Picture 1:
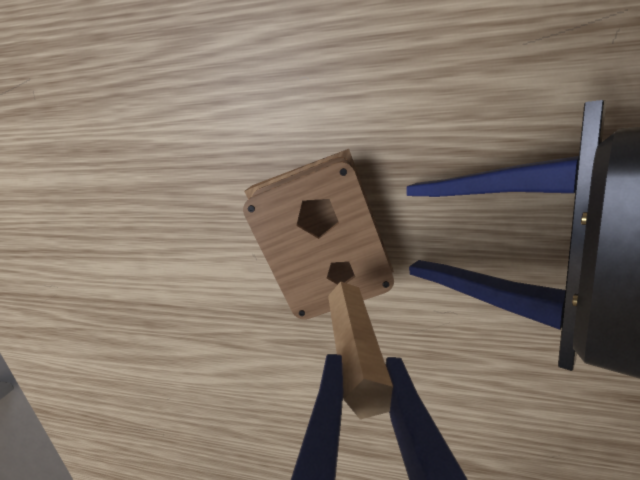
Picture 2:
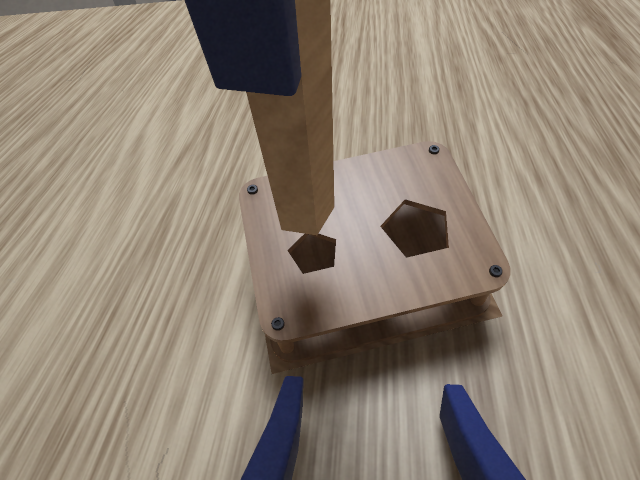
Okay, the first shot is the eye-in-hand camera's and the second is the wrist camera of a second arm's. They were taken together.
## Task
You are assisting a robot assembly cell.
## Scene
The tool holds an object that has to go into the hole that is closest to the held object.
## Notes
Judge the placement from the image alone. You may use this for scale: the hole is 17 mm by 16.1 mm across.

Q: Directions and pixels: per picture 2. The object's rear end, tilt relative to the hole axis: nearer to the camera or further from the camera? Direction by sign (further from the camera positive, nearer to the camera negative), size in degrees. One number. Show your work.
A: If it were straight, the object would be seen about 35° from end-on
It's seen about 31° from end-on
Its rear end leans 35 - 31 = 4° nearer to the camera, so its tip points further from the camera
=> -4

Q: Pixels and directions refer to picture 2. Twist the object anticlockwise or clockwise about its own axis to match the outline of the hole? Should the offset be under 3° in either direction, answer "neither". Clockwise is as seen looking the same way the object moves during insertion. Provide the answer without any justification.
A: Anticlockwise

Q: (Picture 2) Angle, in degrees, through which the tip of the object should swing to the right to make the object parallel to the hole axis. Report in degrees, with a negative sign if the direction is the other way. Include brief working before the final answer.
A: Tip at (304, 211)
30 mm back along its center line: (294, 141)
If it were straight, that would be at (292, 133)
The difference has a component of 1.0 px to the right
At about 4.53 px/mm, that's 1.0 / 4.53 = 0.2 mm
Its rear end leans asin(0.2 / 30) = 0° that way
=> 0

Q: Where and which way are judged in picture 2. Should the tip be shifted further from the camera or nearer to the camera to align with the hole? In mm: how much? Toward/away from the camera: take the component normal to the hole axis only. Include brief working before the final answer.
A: Picture 2: tip at (304, 211), hole at (313, 251)
Picture 1: tip at (344, 296), hole at (340, 273)
Let g be the gap along the axis, d the offset away from picture 2's camera, and s the offset to the right in picture 2
s ≈ -1.0 mm
In picture 2 it looks 11.7 mm out along the axis: 0.5 g + 0.87 d + 0.01 s = 11.7
In picture 1 it looks 1.3 mm across the axis (right is positive): -0.98 d - 0.21 s = 1.3
Solving: g = 25.4 mm, d = -1.1 mm
=> 1.1 mm further
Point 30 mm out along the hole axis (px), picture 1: (342, 299)
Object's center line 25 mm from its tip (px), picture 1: (351, 322)
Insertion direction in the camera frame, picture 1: [0.02, -0.34, 0.94]
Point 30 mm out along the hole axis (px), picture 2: (305, 197)
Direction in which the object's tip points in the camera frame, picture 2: [0.04, 0.45, 0.89]
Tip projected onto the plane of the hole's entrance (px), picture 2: (311, 254)
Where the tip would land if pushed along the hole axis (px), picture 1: (342, 274)

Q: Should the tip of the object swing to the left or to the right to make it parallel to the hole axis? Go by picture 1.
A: Right

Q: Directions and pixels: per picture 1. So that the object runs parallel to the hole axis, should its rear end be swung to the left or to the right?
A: Left
